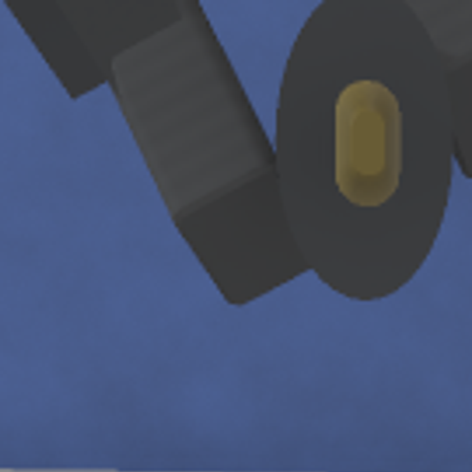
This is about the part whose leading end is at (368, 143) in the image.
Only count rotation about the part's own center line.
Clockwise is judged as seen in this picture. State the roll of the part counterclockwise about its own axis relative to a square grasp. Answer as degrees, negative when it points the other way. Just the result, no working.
-29
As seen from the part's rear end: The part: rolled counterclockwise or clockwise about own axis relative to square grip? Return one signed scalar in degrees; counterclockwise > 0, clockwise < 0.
29
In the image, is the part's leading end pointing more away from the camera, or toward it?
toward
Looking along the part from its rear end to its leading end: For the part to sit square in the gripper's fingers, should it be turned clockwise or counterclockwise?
clockwise
